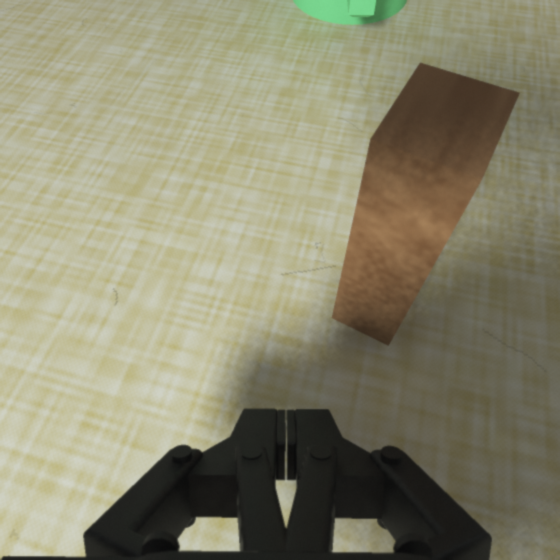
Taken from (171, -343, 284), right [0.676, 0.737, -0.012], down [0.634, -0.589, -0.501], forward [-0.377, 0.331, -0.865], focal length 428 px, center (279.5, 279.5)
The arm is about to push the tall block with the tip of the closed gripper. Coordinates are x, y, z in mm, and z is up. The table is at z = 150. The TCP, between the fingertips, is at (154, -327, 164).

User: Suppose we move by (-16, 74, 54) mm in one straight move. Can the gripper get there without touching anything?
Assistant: No
